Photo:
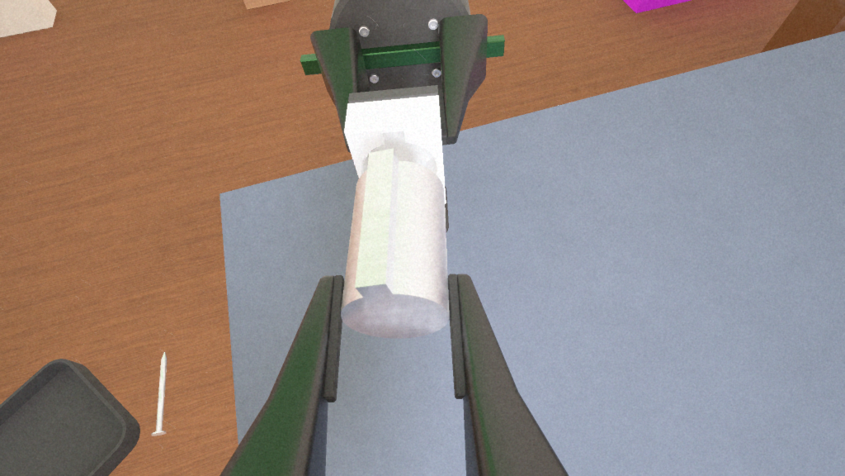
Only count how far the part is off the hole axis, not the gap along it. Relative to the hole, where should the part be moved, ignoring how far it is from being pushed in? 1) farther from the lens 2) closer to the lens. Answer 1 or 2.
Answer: 1
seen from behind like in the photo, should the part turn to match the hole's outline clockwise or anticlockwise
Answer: clockwise
